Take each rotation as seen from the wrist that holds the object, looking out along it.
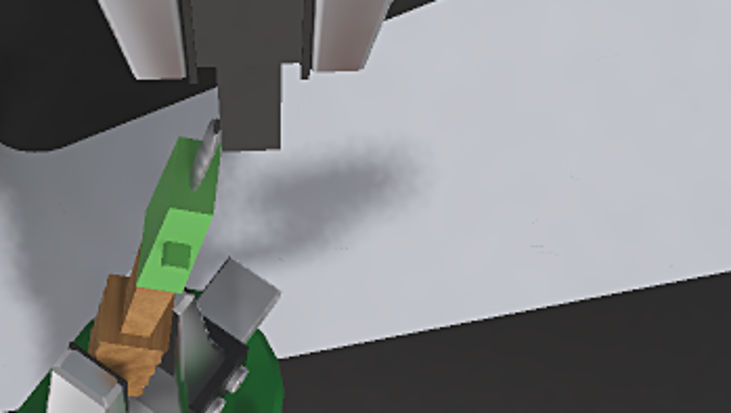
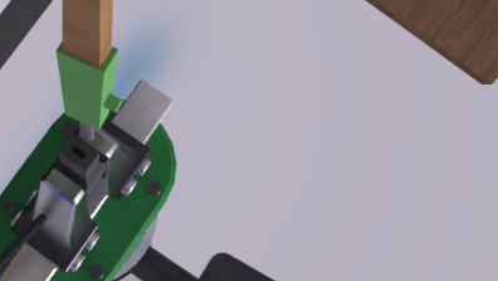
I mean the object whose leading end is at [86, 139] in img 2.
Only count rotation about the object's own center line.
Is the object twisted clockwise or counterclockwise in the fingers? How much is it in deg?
clockwise, 30°
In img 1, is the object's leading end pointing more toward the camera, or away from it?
toward
